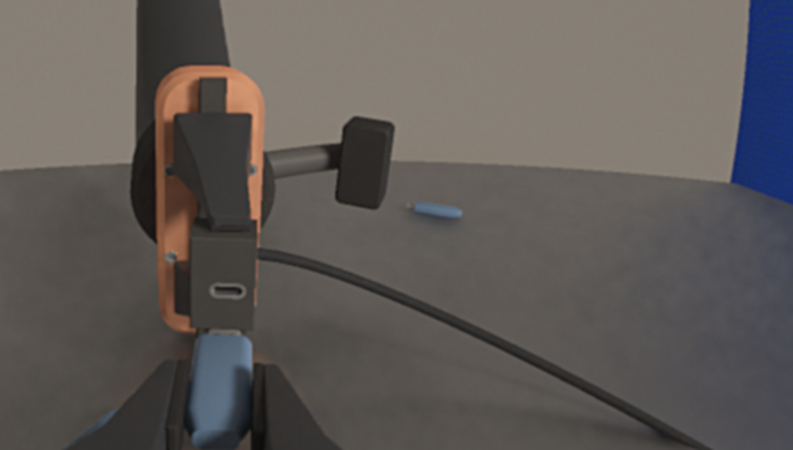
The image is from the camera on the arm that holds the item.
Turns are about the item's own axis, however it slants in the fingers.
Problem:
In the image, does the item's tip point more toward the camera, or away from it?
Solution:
Away
